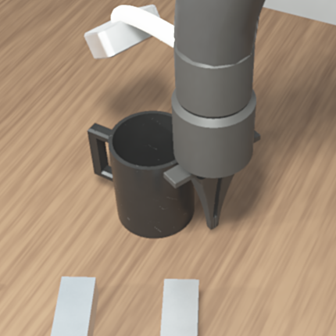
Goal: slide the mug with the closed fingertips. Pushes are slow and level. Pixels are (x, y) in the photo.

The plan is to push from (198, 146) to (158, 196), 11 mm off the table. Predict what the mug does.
It slides, and turns clockwise by about 25° (seen from above).
